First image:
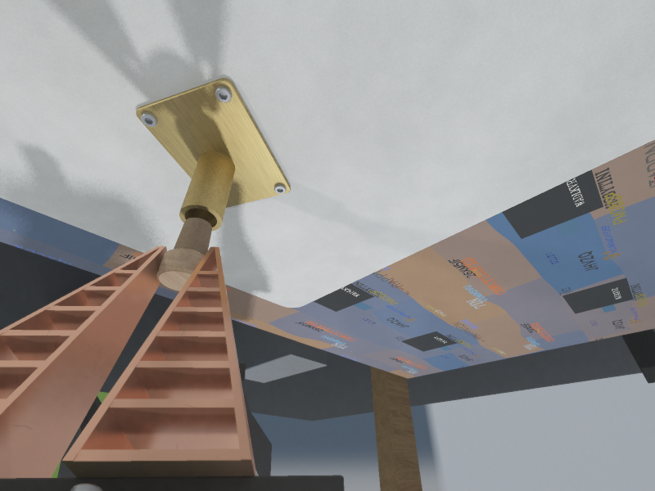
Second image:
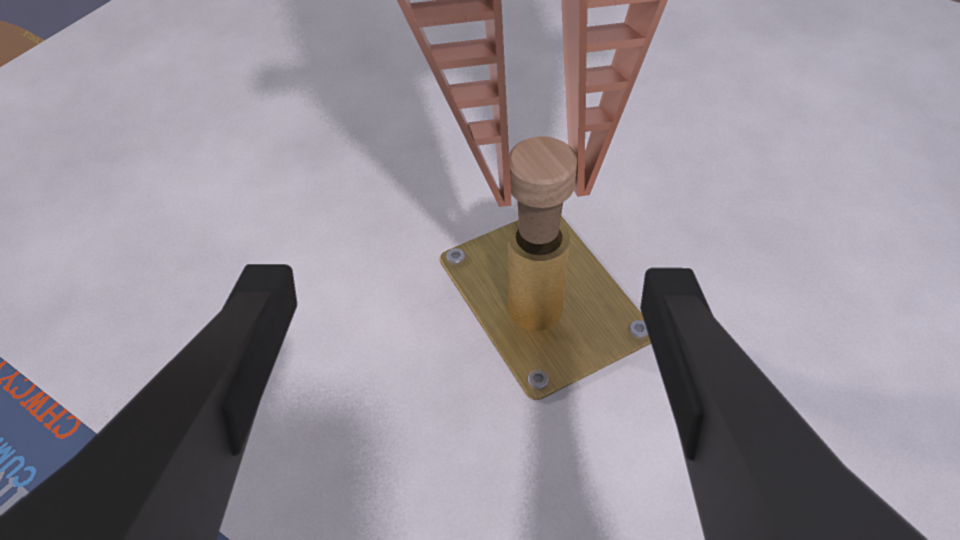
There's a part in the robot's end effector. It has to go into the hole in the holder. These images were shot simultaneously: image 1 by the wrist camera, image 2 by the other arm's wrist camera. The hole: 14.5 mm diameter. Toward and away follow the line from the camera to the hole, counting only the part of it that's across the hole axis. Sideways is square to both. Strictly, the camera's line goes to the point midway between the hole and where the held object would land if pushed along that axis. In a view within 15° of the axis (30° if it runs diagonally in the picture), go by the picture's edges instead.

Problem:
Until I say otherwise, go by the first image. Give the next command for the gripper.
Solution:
It's lined up and straight, so push it straight in.
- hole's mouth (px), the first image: (201, 218)
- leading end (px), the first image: (198, 226)
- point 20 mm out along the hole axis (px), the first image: (190, 253)
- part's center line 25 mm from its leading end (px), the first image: (184, 272)
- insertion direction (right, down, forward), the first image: [-0.01, -0.81, 0.58]
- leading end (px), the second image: (538, 228)
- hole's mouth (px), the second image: (539, 237)
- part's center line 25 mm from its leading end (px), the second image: (541, 169)
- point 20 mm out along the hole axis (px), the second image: (541, 192)
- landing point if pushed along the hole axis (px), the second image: (538, 237)
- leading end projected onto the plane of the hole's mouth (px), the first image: (200, 219)
